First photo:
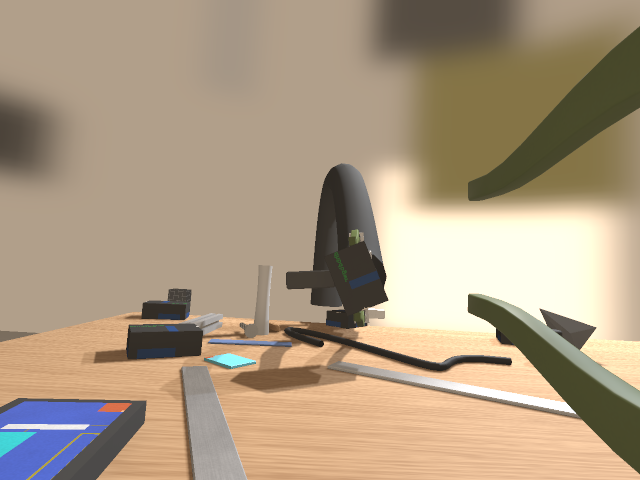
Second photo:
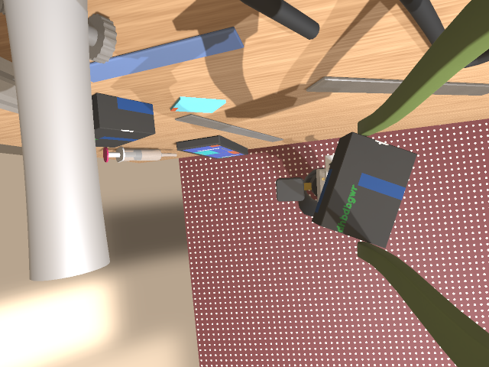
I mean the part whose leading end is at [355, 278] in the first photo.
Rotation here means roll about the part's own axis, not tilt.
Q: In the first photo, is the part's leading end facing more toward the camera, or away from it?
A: toward
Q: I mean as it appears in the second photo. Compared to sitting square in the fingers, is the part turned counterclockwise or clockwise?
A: clockwise
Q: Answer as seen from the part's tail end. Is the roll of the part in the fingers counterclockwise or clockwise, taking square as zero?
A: clockwise
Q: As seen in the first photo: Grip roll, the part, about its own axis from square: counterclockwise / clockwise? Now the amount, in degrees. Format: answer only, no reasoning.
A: counterclockwise, 18°
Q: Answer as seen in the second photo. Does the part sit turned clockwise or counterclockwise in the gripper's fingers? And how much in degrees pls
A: clockwise, 18°
